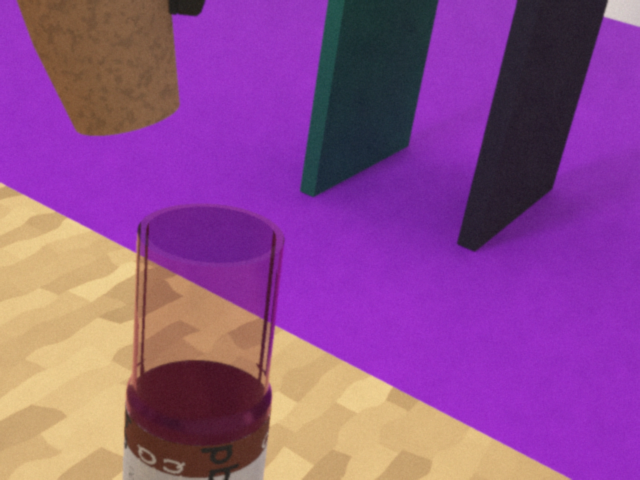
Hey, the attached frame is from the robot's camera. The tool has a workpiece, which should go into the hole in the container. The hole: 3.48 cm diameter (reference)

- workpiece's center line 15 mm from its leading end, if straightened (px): [129, 56]
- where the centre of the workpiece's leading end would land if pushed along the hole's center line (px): [124, 225]
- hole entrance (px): [211, 233]
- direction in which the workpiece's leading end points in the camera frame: [0.17, 0.88, 0.45]
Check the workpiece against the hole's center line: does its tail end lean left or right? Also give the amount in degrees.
17° left
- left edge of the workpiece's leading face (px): [75, 126]
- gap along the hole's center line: 31 mm
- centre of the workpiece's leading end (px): [127, 115]
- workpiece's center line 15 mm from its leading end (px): [111, 57]
